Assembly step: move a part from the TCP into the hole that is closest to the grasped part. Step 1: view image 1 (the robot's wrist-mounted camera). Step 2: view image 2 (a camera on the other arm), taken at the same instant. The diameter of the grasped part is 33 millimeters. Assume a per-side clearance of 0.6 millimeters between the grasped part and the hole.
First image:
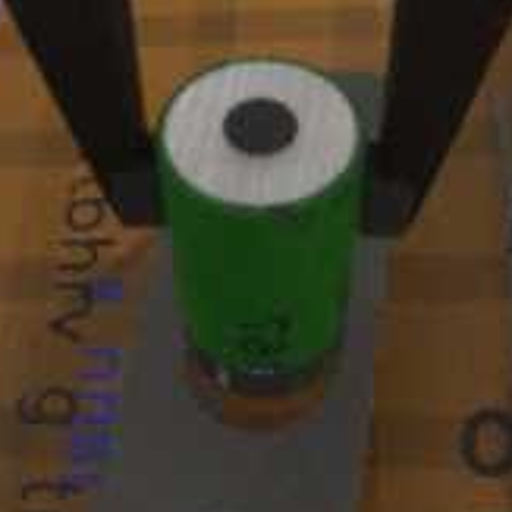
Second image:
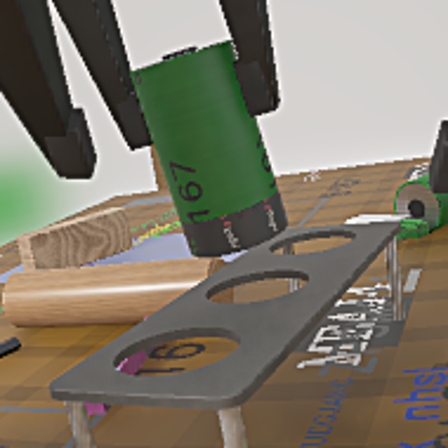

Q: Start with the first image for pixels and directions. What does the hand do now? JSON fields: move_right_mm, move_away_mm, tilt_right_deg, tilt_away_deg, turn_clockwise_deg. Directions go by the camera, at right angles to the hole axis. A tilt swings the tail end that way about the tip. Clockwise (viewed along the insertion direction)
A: {"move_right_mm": -2.9, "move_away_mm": 1.1, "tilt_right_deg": -8, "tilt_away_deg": -3, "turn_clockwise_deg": 0}
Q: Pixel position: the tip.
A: (264, 327)
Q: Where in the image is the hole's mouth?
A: (260, 358)
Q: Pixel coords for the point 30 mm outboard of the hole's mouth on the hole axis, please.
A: (240, 298)
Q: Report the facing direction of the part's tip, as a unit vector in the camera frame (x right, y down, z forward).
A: [0.00, 0.58, 0.81]
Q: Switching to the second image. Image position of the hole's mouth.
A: (257, 286)
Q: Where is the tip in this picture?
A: (239, 237)
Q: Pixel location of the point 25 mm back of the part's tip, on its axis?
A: (215, 164)
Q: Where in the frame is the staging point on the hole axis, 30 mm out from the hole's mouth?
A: (241, 195)
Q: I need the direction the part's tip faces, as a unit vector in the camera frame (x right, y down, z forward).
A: [0.29, 0.93, 0.21]
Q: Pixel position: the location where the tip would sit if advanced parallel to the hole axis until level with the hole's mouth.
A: (248, 286)
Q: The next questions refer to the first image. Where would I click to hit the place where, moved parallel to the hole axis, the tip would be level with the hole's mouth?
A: (274, 358)
